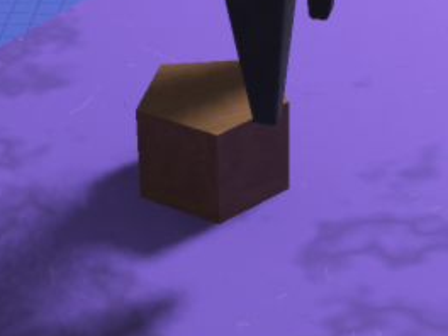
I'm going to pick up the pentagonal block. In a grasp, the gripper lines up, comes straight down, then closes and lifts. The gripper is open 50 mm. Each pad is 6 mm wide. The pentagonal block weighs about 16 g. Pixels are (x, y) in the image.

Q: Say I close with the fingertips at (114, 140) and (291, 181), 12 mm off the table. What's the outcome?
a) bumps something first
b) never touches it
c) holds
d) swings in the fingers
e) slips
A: c
